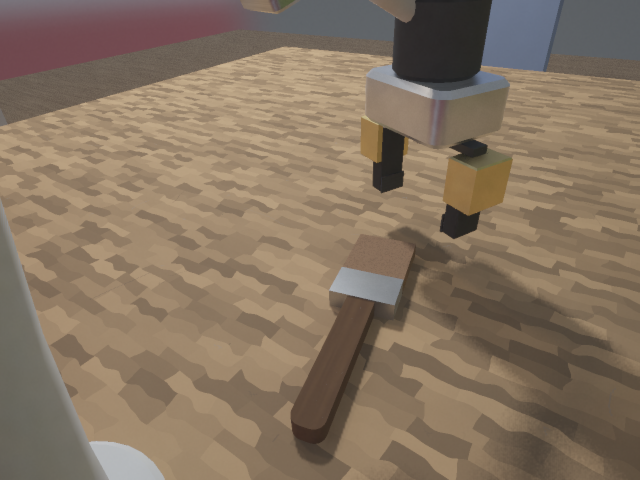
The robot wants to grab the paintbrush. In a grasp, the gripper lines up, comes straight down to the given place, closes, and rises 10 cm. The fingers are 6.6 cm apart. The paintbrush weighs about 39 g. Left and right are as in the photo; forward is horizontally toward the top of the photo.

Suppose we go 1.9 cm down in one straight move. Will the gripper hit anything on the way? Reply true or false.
false
